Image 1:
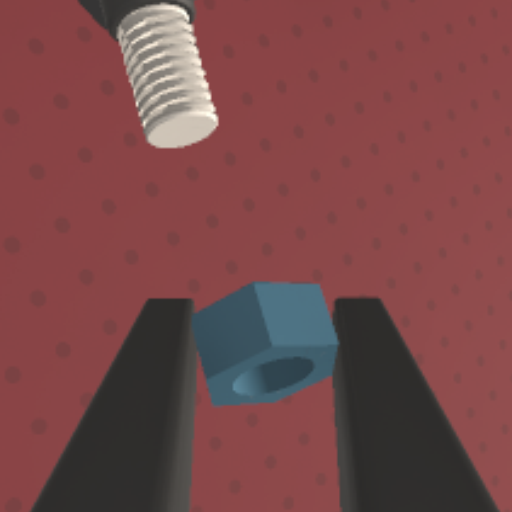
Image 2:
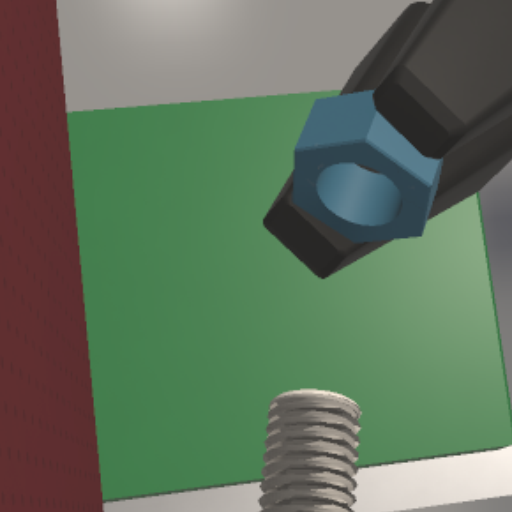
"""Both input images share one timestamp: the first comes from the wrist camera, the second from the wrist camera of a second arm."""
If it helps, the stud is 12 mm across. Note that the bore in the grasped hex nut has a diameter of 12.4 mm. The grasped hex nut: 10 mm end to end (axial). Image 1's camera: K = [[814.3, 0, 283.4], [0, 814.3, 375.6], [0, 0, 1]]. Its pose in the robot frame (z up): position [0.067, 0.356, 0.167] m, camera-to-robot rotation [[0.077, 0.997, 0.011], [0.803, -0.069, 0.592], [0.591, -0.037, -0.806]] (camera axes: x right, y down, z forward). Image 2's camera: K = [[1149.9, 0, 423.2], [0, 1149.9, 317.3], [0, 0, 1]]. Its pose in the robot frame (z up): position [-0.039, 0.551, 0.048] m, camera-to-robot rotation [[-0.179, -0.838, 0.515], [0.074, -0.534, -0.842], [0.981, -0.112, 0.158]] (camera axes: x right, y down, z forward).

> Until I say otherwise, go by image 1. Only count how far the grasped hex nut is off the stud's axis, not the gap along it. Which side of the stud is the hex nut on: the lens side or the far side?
the lens side

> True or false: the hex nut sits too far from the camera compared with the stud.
False

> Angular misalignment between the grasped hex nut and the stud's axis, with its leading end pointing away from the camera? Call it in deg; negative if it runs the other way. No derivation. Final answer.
14.7

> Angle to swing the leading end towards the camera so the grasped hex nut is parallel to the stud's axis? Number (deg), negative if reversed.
14.7

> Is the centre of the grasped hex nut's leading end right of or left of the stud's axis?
Right

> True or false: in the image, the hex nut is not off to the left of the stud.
True
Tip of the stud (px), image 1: (182, 132)
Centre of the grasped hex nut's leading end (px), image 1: (255, 315)
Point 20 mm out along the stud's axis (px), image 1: (215, 253)
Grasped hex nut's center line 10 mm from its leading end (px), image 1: (273, 375)
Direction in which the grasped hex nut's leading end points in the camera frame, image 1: [-0.27, -0.90, 0.35]
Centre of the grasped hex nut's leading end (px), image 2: (359, 195)
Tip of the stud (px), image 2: (315, 406)
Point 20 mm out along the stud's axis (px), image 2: (326, 270)
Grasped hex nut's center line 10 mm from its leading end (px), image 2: (377, 145)
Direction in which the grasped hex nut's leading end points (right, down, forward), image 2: [-0.23, 0.78, -0.58]
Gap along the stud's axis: 31 mm
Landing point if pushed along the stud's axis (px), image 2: (344, 403)
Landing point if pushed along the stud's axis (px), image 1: (201, 120)
